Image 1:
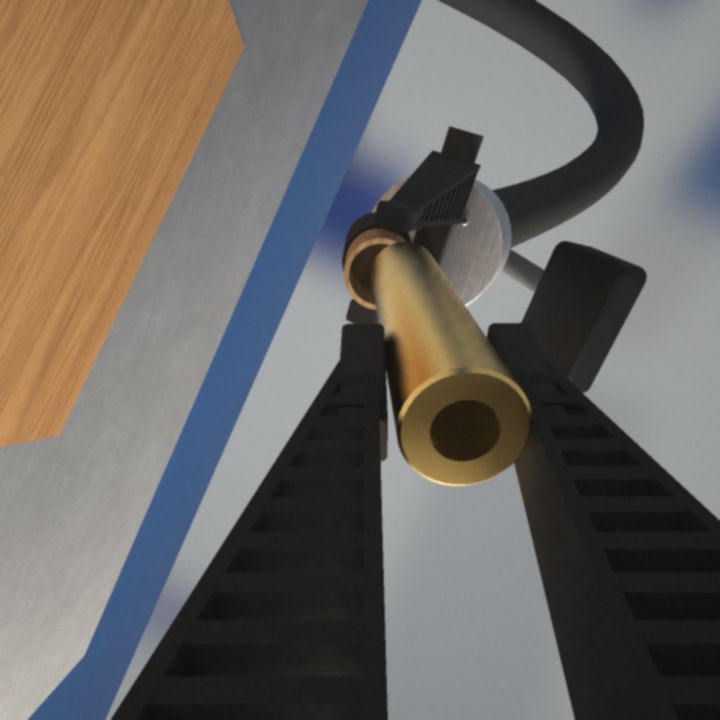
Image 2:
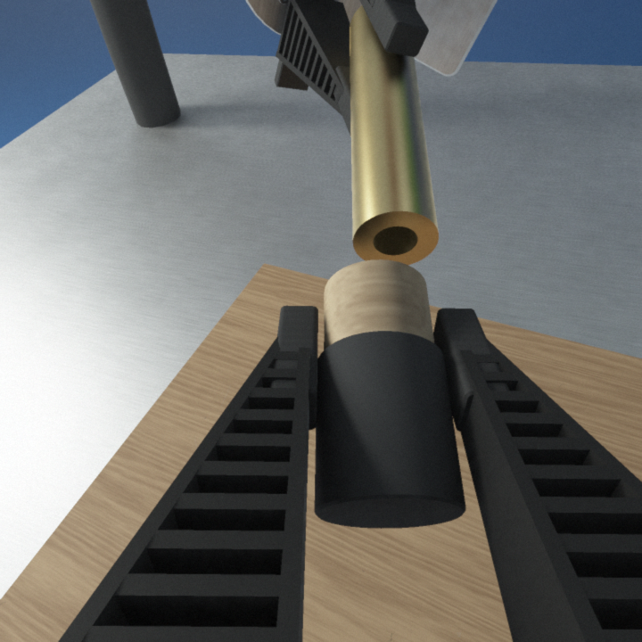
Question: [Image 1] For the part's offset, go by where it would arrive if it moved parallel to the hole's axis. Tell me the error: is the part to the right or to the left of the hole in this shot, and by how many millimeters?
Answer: To the right, 7.3 millimeters

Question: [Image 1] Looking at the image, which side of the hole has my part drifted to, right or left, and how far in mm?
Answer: Right, 7.3 mm

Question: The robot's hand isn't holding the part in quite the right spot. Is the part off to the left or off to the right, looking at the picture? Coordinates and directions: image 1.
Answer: It's off to the right.

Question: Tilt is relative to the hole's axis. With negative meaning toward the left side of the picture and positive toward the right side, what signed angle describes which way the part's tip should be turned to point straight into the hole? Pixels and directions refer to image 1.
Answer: +2°

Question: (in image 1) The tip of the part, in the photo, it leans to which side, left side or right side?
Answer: left

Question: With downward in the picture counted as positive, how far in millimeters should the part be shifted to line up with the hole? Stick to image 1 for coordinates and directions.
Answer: +3.0 mm

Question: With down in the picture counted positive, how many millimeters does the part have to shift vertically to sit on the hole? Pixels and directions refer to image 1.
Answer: 3.0 mm

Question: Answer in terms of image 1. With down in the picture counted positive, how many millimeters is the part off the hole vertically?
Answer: -3.0 mm
